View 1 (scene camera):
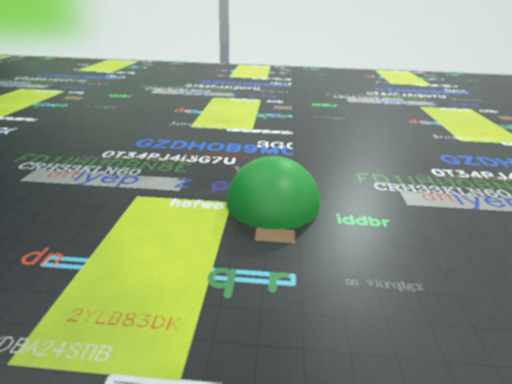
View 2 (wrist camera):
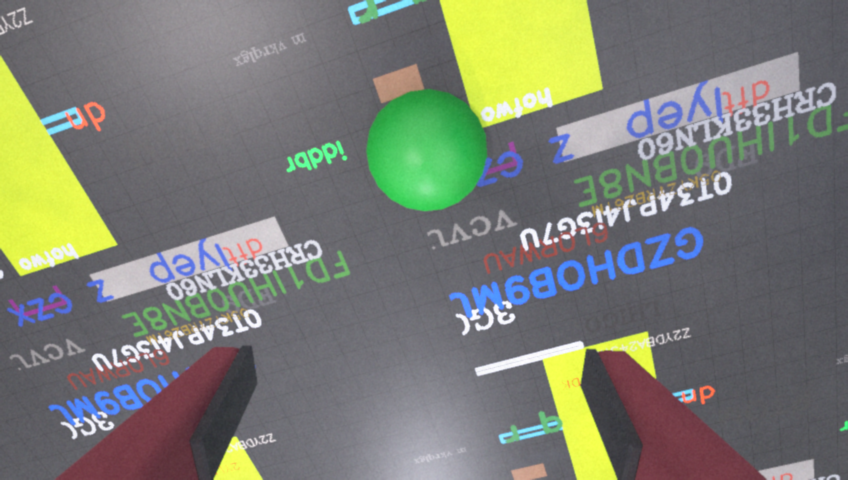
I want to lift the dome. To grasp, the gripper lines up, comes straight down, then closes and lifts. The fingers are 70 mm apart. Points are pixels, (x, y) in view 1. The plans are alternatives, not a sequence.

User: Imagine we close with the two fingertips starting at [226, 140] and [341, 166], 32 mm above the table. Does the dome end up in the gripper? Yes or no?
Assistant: No

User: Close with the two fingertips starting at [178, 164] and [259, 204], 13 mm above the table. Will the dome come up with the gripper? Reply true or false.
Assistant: false
